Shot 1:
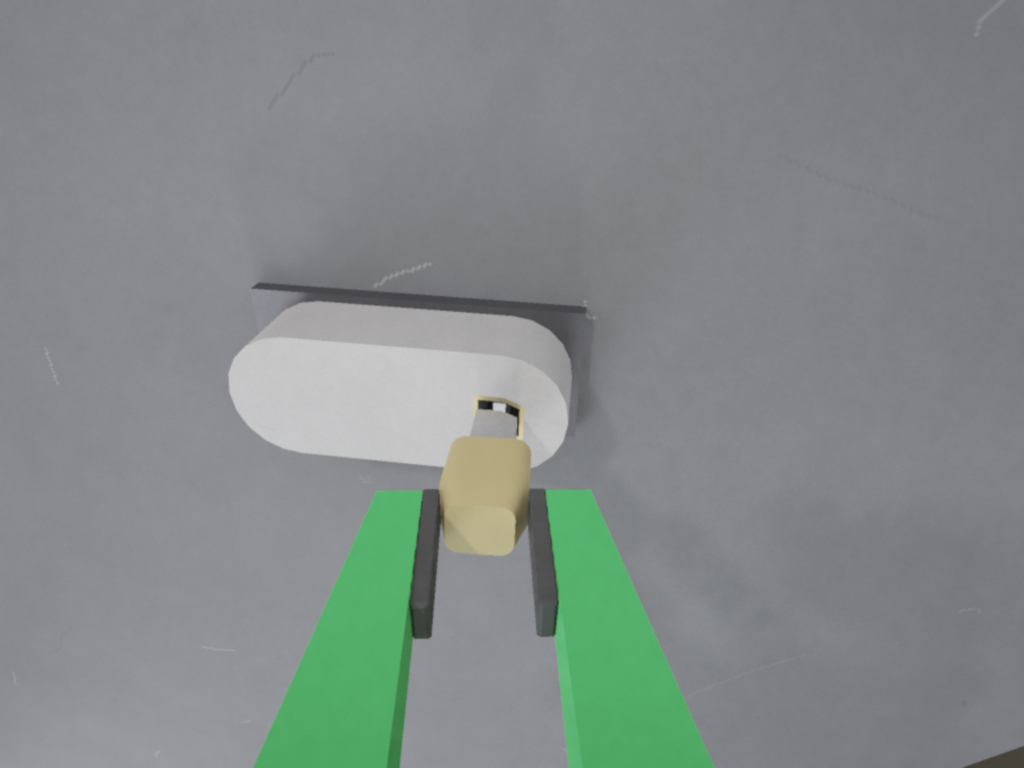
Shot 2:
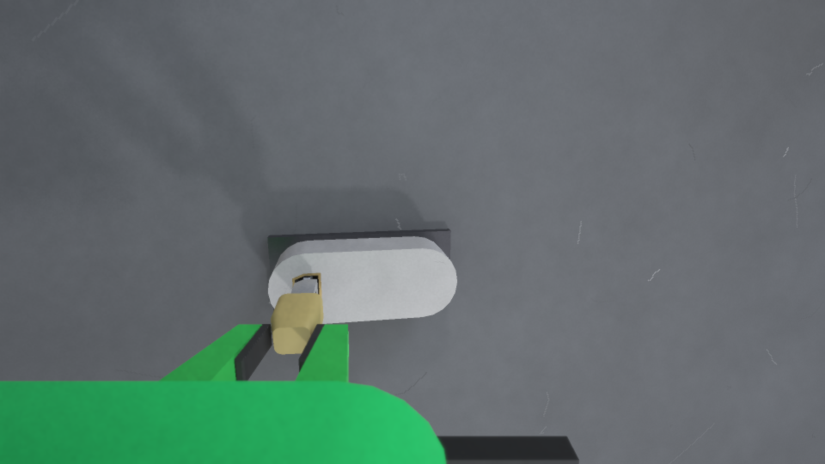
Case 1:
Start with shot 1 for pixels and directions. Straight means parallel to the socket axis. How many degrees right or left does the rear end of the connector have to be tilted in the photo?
2° left.
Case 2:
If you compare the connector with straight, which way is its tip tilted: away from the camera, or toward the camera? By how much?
Away from the camera, 6 degrees
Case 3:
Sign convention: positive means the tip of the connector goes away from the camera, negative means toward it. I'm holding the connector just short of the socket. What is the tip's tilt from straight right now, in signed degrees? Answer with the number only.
6
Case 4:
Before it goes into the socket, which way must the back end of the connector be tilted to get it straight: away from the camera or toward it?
The back end must be tilted 6° away from the camera.
